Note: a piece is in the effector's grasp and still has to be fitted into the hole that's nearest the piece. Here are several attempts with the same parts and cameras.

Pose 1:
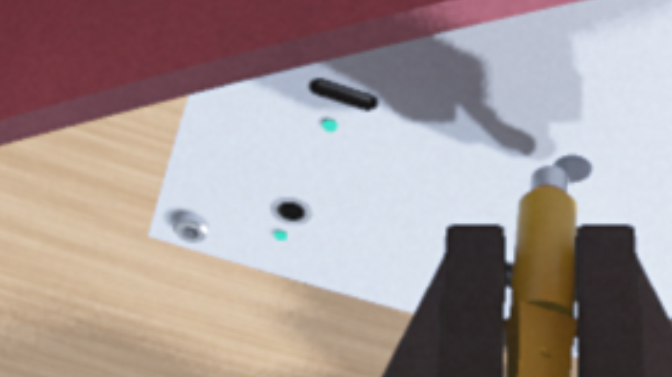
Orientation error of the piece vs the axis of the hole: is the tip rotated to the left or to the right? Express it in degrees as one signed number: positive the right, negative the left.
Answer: 3

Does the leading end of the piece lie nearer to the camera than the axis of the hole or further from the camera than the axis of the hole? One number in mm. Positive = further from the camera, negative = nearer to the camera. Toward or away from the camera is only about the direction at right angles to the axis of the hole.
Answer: -2

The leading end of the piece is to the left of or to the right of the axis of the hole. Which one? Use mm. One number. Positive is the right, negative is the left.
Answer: -3

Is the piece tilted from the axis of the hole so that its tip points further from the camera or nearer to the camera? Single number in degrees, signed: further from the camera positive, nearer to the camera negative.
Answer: 0
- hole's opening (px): [572, 169]
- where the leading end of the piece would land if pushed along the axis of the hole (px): [549, 159]
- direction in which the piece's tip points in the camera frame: [0.05, -0.72, 0.69]

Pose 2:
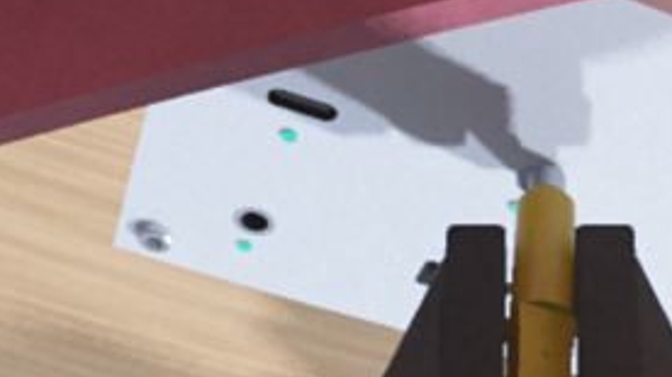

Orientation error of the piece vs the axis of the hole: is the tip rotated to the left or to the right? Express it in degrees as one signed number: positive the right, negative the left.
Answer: 2

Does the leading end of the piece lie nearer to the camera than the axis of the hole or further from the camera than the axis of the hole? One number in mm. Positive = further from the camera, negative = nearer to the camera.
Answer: -1

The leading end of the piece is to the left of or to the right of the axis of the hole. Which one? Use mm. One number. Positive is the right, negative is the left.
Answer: 1

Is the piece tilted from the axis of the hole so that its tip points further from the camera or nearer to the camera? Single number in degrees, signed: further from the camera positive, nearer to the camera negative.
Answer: 0
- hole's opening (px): [535, 179]
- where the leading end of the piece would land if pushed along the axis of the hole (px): [547, 173]
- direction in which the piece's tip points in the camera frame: [0.04, -0.72, 0.69]

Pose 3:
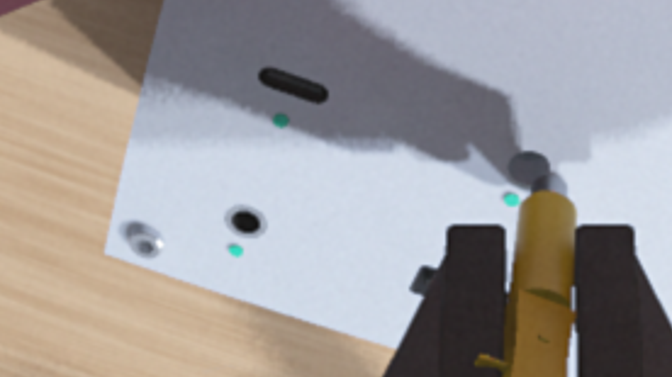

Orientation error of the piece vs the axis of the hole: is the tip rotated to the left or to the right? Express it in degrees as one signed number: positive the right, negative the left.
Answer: 3

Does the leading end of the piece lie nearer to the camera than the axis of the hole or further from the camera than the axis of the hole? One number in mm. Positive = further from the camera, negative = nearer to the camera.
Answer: 3

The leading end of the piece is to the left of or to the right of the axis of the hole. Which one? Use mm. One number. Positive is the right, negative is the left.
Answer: 3

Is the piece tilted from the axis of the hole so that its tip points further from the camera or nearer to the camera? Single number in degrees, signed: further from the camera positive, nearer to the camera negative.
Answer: 0
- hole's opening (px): [529, 167]
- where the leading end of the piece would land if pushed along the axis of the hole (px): [549, 187]
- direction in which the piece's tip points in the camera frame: [0.06, -0.61, 0.79]

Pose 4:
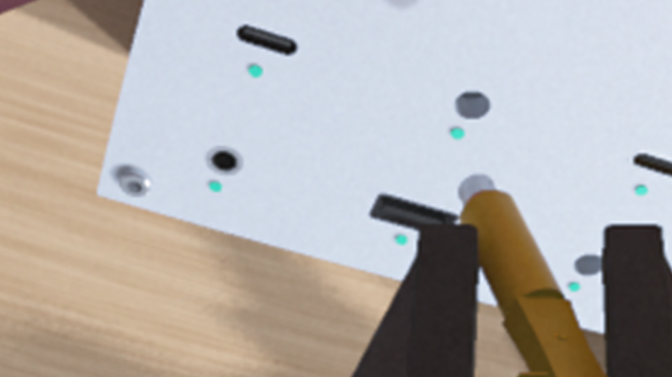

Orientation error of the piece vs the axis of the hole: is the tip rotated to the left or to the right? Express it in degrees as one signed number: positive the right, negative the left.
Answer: -17

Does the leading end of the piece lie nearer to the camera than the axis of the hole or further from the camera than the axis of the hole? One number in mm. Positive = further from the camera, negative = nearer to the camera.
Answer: -5

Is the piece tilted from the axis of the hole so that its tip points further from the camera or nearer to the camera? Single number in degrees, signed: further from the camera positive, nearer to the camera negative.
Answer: 0
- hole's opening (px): [472, 105]
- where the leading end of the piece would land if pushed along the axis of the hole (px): [472, 78]
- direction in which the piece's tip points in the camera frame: [-0.36, -0.62, 0.70]

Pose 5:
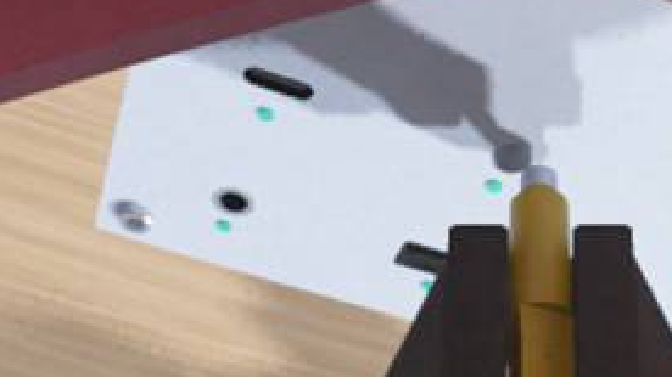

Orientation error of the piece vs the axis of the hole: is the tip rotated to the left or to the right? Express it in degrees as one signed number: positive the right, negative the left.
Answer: -1

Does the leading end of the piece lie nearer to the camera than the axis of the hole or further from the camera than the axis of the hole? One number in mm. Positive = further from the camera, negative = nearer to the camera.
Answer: 0

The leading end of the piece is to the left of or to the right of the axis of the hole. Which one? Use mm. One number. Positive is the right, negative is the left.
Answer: 3

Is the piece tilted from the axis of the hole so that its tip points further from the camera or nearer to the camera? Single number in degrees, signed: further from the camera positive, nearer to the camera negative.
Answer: -1
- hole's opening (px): [511, 159]
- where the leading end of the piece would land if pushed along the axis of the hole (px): [539, 160]
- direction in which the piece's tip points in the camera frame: [-0.01, -0.73, 0.68]

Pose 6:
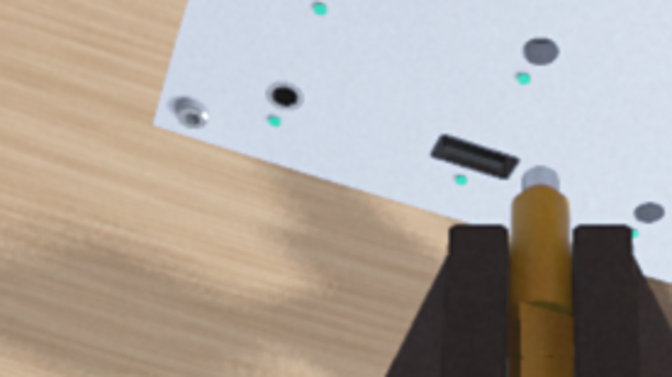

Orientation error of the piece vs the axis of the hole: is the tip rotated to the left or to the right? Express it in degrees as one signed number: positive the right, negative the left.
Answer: 0

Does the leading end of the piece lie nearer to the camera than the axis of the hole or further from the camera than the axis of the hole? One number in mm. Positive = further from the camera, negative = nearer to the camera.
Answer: 0

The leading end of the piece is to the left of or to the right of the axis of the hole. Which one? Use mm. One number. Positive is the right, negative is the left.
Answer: 0

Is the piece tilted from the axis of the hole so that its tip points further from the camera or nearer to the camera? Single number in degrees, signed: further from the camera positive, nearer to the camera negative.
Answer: 0
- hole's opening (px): [540, 51]
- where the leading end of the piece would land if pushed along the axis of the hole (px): [540, 51]
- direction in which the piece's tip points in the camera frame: [0.00, -0.72, 0.69]

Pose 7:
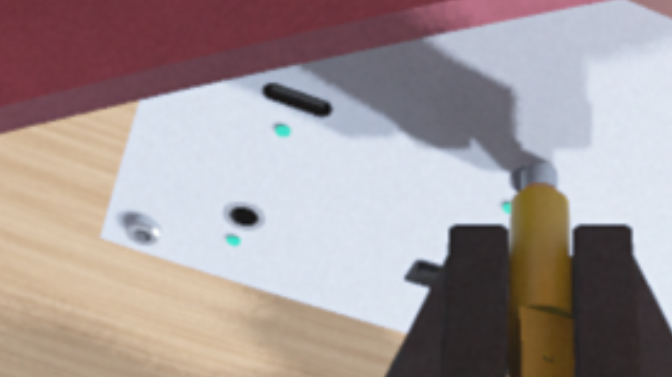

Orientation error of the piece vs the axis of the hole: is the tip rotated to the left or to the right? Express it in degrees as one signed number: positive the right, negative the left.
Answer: 0

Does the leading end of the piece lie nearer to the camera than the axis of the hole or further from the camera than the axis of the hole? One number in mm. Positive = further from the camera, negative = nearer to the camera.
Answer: -1

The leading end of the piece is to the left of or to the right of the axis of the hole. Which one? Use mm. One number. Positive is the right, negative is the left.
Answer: 1

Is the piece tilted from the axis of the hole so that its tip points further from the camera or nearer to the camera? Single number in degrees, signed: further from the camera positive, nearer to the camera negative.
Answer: -3
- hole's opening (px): [529, 180]
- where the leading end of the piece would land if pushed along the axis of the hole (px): [539, 172]
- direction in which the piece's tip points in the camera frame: [-0.01, -0.76, 0.65]

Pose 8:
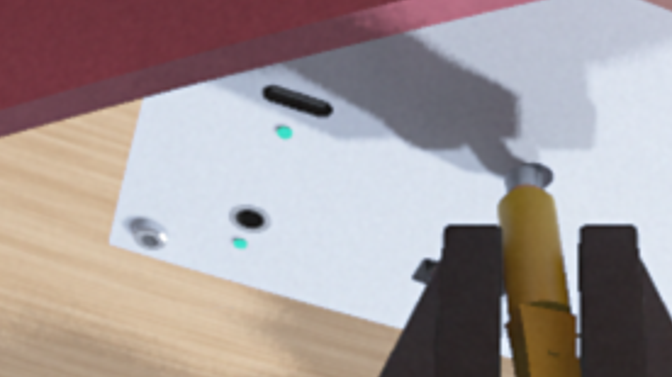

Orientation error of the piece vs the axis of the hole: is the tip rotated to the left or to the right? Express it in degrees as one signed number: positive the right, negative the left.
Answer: -6

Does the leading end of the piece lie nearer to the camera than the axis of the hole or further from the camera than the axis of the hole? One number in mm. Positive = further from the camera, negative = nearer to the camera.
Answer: 0

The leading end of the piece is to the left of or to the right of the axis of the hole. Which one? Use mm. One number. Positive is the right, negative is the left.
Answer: -1

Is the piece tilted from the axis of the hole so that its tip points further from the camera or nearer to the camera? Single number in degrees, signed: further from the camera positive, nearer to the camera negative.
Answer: 0
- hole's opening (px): [532, 176]
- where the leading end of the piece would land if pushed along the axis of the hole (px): [522, 175]
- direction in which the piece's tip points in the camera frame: [-0.10, -0.72, 0.68]
